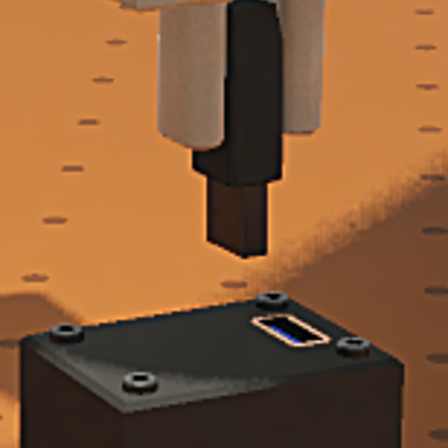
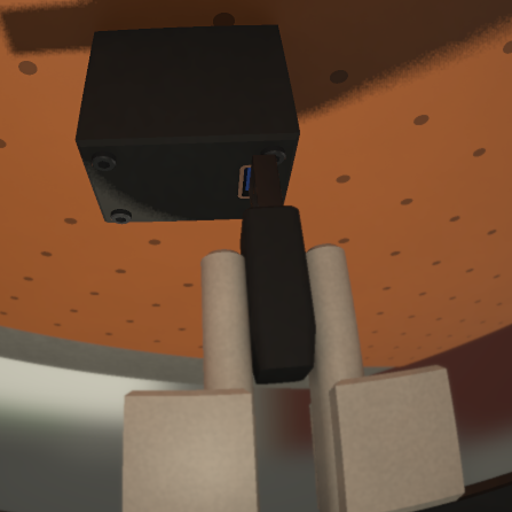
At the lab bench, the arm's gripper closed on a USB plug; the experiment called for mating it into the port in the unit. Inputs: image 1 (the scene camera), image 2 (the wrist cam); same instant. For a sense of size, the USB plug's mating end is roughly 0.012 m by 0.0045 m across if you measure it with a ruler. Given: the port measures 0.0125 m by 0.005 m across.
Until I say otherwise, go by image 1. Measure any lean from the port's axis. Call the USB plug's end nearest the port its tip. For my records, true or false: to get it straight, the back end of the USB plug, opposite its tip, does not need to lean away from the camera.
True
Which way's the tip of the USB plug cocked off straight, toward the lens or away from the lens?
Toward
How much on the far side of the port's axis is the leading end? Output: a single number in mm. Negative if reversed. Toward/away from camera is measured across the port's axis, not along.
+14.3
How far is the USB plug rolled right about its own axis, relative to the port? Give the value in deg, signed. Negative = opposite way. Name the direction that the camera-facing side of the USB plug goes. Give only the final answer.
0.0
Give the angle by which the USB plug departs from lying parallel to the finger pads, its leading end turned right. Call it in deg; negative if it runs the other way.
0.0
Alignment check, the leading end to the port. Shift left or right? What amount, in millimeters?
Right, 8.7 mm
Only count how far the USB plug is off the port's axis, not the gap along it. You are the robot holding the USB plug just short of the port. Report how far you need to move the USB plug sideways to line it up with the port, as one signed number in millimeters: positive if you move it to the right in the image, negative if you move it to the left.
+8.7 mm
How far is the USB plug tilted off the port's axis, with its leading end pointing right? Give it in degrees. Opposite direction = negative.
+1.1
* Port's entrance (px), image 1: (290, 330)
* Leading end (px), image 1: (236, 248)
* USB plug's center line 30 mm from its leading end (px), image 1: (237, 63)
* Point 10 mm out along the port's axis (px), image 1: (292, 269)
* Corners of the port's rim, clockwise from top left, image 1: (256, 320), (284, 316), (325, 339), (296, 344)
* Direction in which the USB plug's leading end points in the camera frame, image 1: [0.04, 0.95, 0.31]
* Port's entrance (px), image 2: (253, 182)
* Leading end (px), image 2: (261, 172)
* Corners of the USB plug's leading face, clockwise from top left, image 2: (252, 154), (275, 153), (270, 189), (248, 190)
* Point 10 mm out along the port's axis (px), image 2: (257, 219)
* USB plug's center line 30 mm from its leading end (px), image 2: (277, 318)
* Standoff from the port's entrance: 8.6 mm
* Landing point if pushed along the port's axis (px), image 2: (257, 138)
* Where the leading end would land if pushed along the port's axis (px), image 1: (235, 299)
